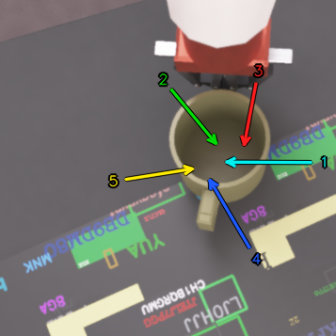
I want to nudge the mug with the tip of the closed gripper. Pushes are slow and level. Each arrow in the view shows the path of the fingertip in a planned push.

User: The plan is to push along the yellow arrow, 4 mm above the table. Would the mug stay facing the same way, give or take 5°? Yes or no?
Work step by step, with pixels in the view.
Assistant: The push goes from [126, 179] to [192, 168].
In the view, it goes mostly right.
The center of mass is at [219, 157]. Projected to the push's height, it's at [220, 164].
The push's line passes through the center of mass.
Pushing right, through the center of mass, slides it with almost no turn.
Answer: Yes
